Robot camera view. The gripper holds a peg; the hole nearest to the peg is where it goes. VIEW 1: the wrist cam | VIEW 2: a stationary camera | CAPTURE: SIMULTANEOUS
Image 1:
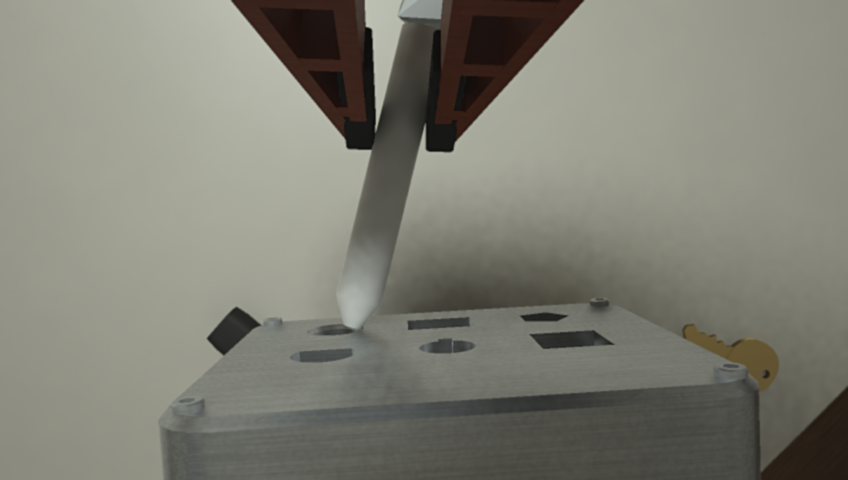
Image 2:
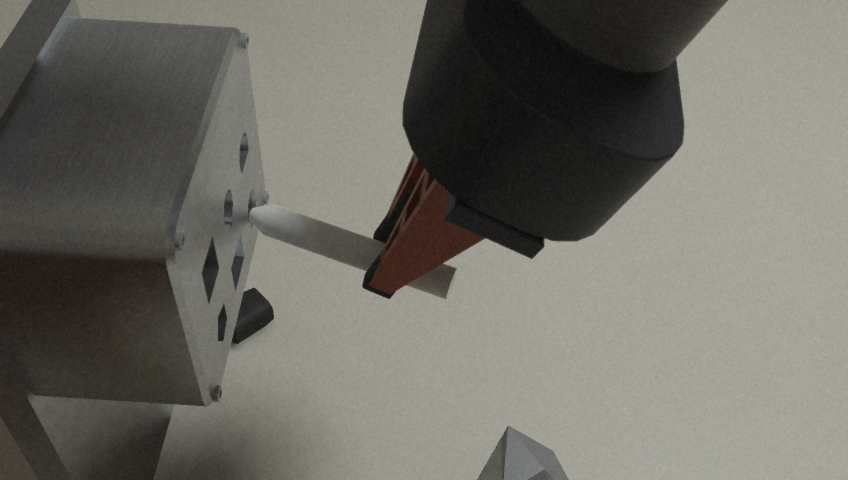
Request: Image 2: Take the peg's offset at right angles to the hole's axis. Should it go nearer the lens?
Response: No
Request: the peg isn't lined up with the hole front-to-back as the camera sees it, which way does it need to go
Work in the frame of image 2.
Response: back, away from the camera
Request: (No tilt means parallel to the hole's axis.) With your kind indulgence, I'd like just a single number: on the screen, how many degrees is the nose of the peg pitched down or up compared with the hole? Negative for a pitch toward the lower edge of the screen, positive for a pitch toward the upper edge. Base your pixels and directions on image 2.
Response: +15°
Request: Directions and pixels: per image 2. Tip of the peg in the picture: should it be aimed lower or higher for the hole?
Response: lower
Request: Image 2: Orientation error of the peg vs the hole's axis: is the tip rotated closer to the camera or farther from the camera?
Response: farther
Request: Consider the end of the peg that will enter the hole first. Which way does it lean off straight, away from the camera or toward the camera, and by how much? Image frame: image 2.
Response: Away from the camera, 9°
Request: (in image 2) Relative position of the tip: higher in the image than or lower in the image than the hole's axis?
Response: lower
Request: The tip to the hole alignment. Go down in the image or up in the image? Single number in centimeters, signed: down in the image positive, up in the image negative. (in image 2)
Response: -0.2
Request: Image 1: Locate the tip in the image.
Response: (352, 326)
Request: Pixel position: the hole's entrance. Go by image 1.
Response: (335, 329)
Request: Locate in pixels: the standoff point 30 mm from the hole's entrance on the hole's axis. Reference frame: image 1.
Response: (327, 199)
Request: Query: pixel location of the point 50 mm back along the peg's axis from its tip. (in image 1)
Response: (403, 115)
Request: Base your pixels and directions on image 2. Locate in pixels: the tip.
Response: (251, 213)
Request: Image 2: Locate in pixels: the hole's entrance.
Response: (252, 207)
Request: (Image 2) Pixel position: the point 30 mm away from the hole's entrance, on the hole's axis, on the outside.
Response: (341, 213)
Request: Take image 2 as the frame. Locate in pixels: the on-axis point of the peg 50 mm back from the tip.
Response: (393, 263)
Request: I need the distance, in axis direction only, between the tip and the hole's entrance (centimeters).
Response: 0.1 cm
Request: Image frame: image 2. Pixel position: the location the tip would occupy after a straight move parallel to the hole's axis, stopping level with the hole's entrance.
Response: (249, 213)
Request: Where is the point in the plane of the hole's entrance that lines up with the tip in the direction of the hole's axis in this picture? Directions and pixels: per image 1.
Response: (352, 329)
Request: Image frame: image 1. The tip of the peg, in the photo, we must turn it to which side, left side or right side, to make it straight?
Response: right
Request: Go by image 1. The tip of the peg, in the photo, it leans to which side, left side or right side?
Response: left
